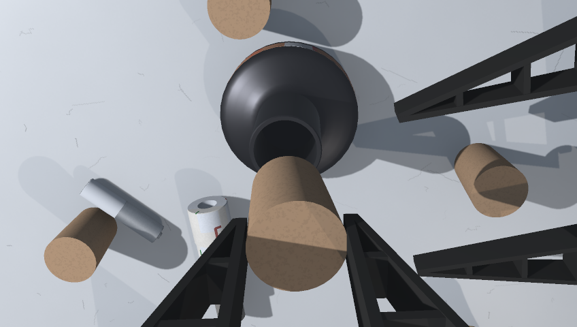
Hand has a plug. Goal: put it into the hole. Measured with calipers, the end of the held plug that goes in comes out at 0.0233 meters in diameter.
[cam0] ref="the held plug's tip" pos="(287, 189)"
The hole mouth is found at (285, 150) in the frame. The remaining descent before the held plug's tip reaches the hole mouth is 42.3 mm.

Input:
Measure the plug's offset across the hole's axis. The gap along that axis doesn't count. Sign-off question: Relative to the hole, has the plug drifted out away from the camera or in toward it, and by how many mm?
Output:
In toward the camera, 2.8 mm
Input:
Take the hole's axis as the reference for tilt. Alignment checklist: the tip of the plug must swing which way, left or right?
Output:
right
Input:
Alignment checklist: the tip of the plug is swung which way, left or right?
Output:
left
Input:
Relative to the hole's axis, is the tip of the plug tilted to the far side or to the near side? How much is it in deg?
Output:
Far side, 1°
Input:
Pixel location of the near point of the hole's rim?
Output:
(288, 120)
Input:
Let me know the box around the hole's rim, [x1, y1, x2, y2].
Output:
[253, 120, 316, 180]
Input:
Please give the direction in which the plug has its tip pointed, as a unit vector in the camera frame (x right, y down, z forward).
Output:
[-0.07, -0.36, 0.93]
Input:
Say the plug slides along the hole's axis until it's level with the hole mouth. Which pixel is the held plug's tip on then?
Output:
(291, 144)
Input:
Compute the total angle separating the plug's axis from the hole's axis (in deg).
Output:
5°
